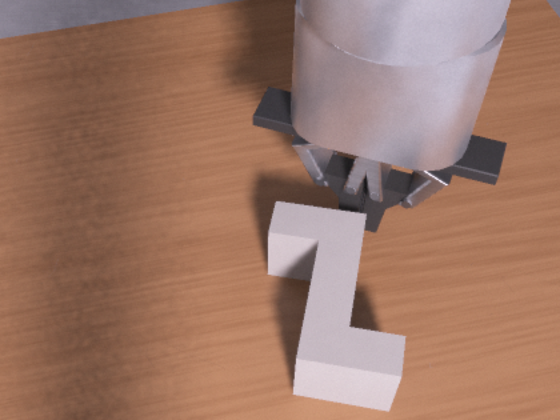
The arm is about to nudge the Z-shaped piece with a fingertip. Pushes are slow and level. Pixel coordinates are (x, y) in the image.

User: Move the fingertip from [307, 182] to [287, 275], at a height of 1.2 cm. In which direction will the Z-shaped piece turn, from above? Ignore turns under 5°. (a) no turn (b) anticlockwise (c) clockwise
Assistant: b
